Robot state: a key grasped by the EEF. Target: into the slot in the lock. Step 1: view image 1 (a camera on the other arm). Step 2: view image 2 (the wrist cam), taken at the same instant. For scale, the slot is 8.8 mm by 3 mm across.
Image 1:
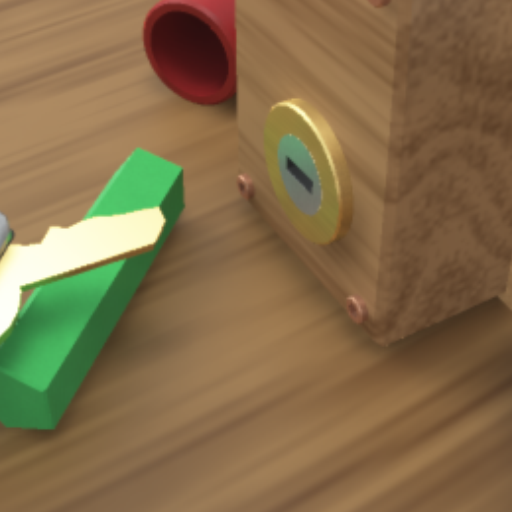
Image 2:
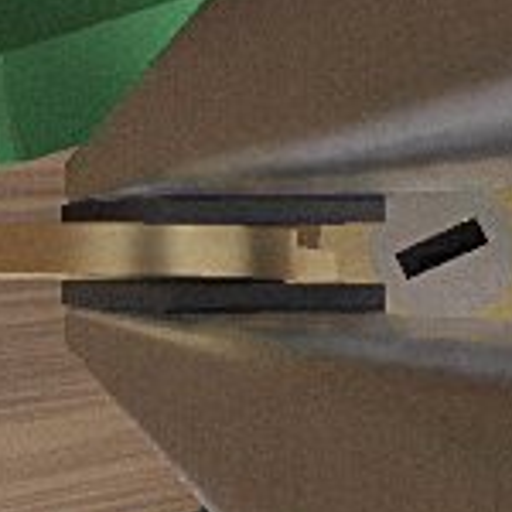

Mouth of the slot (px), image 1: (299, 174)
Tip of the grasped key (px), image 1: (160, 218)
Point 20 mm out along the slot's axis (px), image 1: (194, 210)
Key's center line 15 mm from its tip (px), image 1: (73, 246)
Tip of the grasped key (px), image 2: (322, 266)
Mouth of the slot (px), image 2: (440, 248)
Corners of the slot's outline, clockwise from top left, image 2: (394, 253), (475, 216), (489, 243), (407, 280)
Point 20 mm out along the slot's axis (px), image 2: (353, 248)
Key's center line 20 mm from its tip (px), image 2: (221, 260)
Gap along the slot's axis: 26 mm
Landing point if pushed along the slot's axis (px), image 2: (440, 265)
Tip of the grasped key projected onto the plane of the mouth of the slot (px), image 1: (301, 170)
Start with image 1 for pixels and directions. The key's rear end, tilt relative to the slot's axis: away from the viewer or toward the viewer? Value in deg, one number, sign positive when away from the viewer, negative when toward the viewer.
2
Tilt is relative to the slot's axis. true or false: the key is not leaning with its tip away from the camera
true
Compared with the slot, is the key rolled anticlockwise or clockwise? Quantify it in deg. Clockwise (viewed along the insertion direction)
25° clockwise
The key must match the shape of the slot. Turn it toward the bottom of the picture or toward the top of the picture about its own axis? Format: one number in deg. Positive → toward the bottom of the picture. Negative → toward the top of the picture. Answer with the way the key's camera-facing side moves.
-25
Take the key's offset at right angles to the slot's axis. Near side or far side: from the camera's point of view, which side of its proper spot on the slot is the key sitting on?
Near side
